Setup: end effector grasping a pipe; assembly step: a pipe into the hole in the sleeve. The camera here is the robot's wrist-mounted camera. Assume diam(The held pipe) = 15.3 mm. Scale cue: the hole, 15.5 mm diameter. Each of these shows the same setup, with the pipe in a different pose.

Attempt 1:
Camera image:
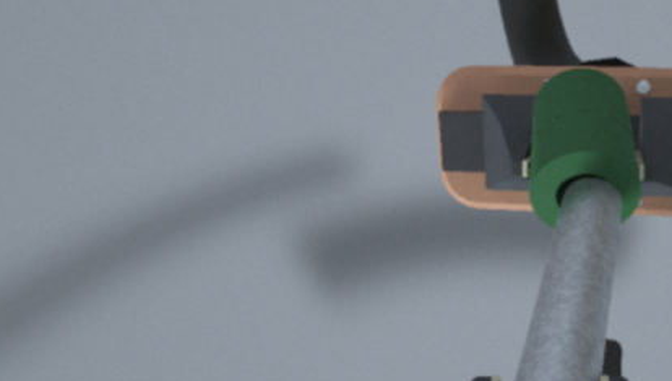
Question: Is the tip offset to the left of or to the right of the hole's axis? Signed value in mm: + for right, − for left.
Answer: 1.8

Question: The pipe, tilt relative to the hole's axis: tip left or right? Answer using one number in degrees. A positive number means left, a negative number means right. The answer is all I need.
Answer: -9

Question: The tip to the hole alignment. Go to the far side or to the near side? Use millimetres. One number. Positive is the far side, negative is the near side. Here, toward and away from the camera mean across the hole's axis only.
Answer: -0.5

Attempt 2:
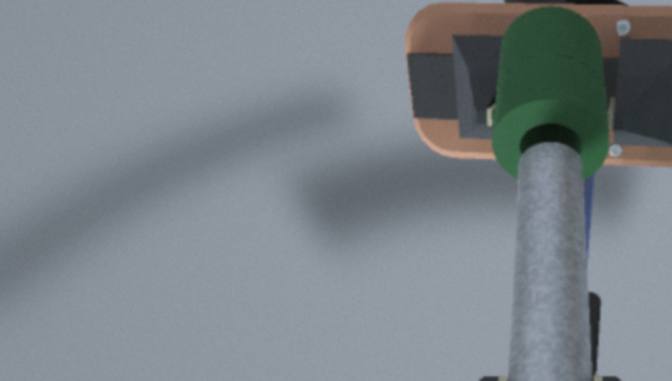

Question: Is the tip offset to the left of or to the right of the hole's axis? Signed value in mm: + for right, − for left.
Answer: 0.0

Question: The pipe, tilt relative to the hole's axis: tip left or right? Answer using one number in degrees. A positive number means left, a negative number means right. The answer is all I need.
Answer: 0

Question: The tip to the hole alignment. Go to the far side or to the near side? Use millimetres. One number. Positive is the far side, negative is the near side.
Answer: 0.0

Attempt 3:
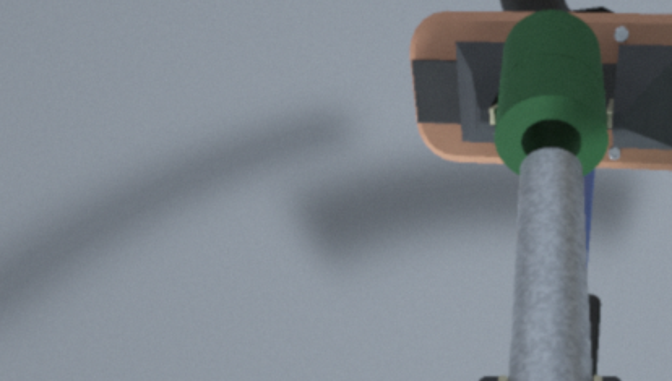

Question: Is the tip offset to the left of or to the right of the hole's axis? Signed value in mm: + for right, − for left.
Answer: 0.0

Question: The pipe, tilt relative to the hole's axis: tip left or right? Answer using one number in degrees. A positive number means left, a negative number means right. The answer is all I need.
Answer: 0

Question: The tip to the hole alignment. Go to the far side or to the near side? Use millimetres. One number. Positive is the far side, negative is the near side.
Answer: 0.0

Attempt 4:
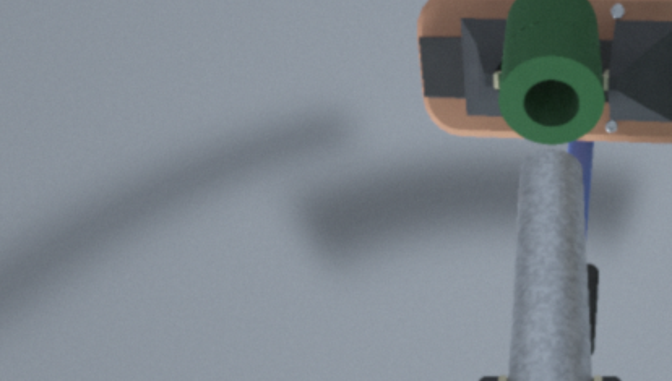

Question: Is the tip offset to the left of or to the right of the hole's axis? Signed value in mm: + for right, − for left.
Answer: 0.0

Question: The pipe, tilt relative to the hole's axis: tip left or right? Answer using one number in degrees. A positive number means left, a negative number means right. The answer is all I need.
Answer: 0

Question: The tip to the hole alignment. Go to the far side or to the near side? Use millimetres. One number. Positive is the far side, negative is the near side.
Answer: 0.0

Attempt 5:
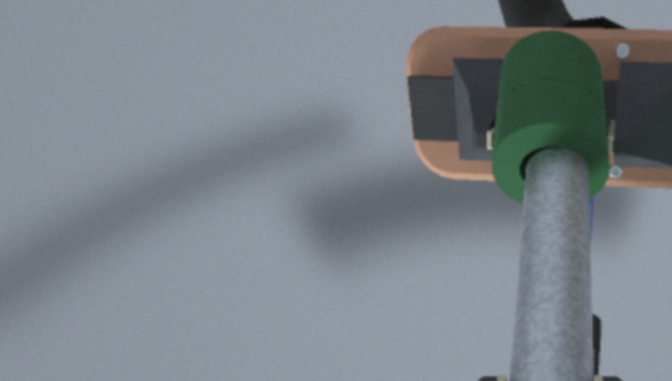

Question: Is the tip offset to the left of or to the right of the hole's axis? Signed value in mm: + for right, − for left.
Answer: 1.6

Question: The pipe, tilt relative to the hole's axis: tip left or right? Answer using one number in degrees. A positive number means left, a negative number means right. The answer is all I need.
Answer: -1

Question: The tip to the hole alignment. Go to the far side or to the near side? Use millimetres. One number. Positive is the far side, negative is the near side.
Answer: 0.6
